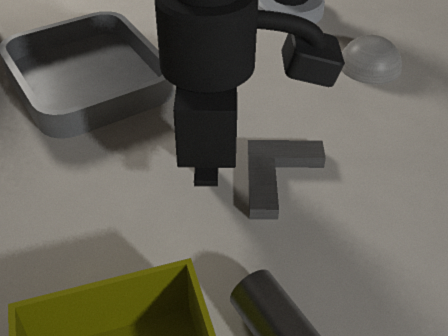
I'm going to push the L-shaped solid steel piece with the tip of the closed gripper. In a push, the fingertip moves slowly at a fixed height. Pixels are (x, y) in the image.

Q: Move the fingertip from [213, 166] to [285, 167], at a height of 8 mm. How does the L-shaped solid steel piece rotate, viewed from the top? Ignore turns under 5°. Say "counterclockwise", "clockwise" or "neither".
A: neither
